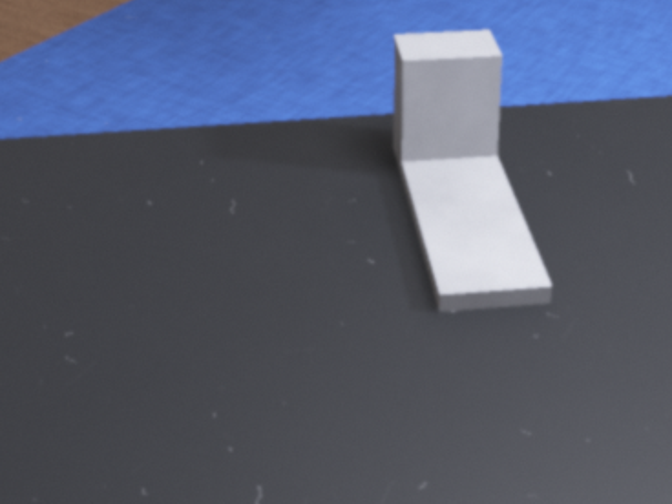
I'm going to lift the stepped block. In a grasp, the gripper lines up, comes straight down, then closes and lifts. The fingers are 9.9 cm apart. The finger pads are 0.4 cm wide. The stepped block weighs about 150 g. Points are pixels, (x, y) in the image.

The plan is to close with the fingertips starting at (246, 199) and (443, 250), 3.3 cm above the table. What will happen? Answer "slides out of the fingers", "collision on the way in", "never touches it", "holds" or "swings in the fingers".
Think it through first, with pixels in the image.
Way in: clear.
Between the pads: nothing. They close 2.3 cm short of it.
Answer: never touches it
